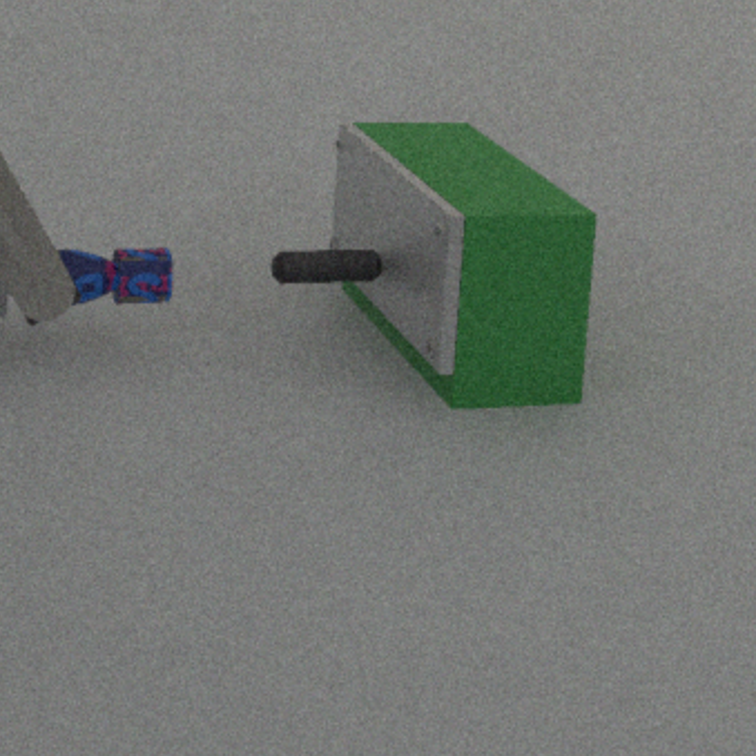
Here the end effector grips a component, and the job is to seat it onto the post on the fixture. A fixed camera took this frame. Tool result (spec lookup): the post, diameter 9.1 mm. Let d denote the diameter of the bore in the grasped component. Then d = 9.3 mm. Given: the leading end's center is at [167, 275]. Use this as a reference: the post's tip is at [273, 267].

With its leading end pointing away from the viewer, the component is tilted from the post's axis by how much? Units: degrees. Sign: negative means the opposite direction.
0.6
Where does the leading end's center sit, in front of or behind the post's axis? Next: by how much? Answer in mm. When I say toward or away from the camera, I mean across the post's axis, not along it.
Hard to tell from this view: somewhere between 2 mm in front and 9 mm behind. A closer look or another angle would help.
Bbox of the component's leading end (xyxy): [162, 248, 173, 302]
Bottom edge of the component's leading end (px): [167, 302]
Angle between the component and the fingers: 59.1 degrees
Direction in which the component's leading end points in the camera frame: [0.92, 0.02, 0.40]
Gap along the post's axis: 28 mm
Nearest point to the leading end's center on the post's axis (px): [170, 269]
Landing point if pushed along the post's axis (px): [270, 272]
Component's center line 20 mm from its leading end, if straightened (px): [93, 276]
